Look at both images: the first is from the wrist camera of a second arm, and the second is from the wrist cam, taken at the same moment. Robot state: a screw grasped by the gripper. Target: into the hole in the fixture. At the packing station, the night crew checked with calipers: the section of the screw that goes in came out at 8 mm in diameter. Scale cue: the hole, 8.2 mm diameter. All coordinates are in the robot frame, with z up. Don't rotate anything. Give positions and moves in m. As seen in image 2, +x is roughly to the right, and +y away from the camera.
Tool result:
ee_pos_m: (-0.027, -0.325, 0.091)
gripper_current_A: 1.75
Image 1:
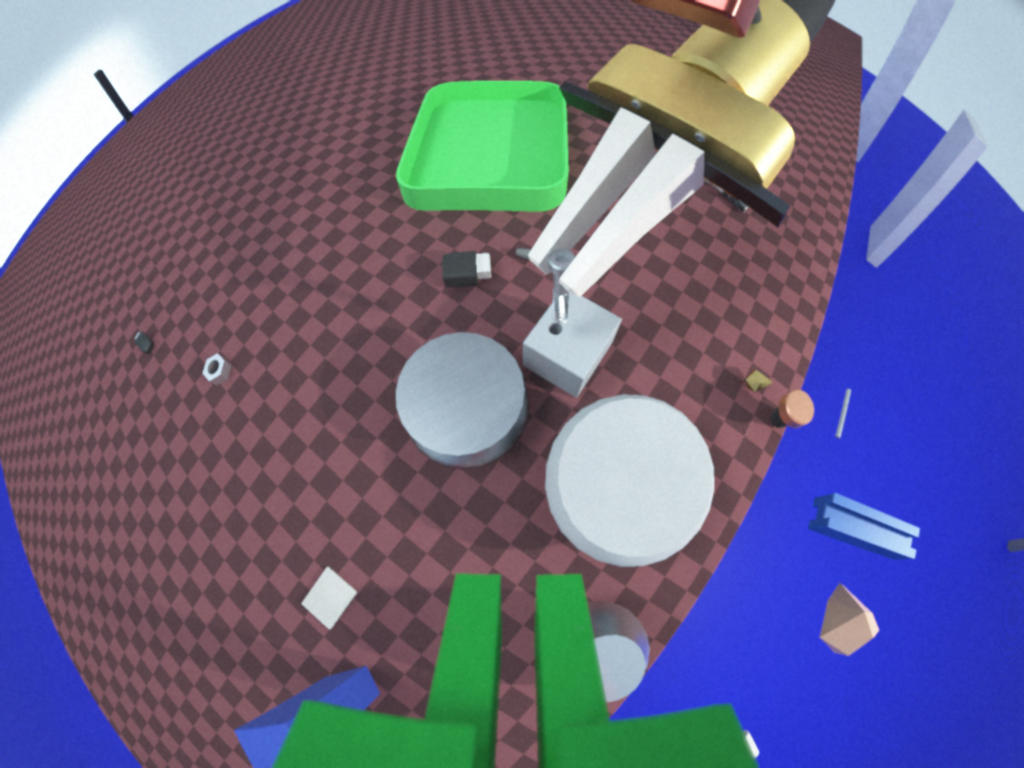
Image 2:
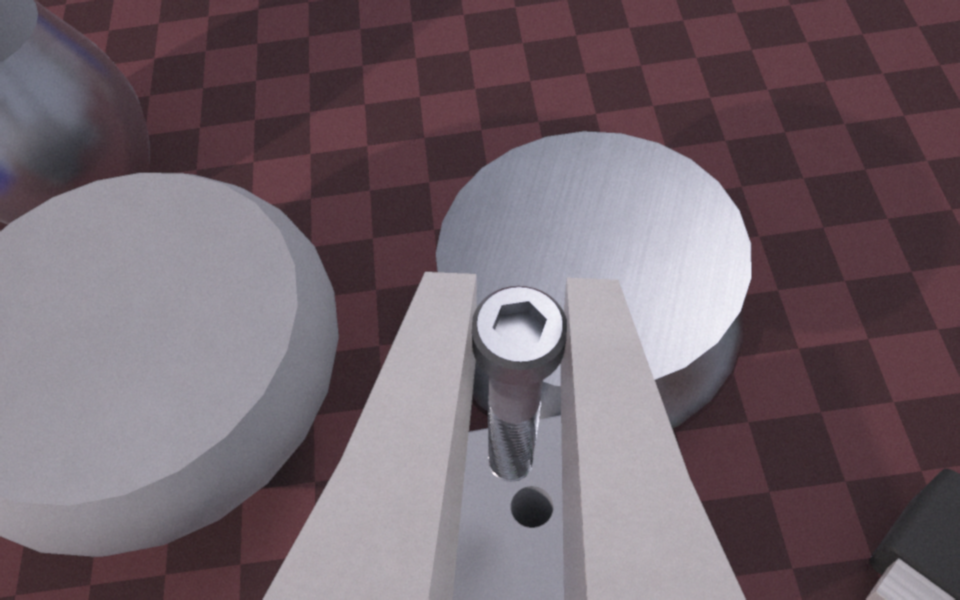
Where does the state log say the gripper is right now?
(-0.027, -0.325, 0.091)
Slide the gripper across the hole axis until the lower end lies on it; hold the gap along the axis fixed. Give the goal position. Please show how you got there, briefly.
Now at (-0.027, -0.325, 0.091)
Move by (0.003, -0.002, 0.000)
x: -0.027 + 0.003 = -0.024
y: -0.325 - 0.002 = -0.327
z: 0.091 + 0.000 = 0.091
=> (-0.024, -0.327, 0.091)
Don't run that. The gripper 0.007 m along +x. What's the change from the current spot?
(0.007, 0.000, 0.000)
